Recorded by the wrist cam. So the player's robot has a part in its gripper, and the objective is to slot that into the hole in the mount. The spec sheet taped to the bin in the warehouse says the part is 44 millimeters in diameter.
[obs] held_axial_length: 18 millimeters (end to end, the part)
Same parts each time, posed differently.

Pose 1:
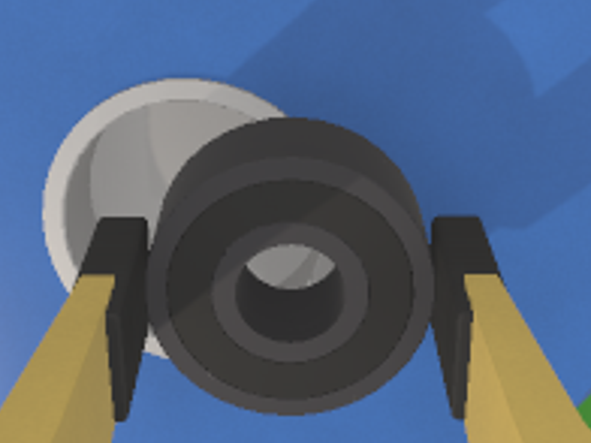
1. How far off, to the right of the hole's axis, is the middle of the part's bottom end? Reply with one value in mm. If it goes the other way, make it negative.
+16.5

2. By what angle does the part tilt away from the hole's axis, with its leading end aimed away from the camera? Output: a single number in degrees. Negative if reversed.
-2

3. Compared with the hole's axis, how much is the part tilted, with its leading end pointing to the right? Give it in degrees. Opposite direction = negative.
-6
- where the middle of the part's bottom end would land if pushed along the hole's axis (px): (293, 230)
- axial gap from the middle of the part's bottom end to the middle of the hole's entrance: 6.1 mm

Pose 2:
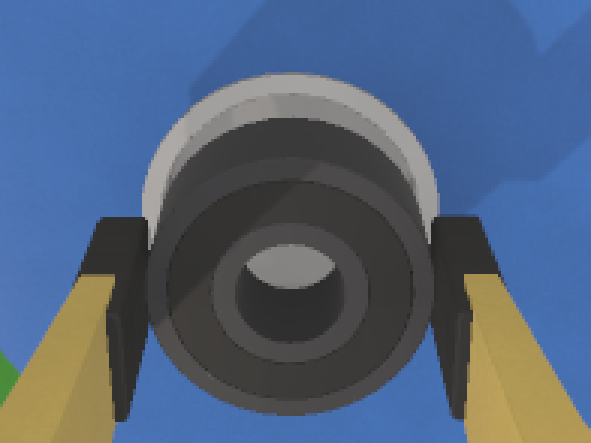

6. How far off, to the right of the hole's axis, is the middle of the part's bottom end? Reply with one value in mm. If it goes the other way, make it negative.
0.0

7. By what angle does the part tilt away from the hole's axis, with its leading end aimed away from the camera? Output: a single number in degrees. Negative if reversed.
0

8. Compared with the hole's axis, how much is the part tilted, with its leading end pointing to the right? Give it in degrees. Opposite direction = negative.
0

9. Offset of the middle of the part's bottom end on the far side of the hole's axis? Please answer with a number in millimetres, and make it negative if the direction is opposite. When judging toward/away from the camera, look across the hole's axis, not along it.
0.0
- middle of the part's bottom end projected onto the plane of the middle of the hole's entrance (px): (290, 219)
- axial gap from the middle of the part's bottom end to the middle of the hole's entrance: 10.0 mm
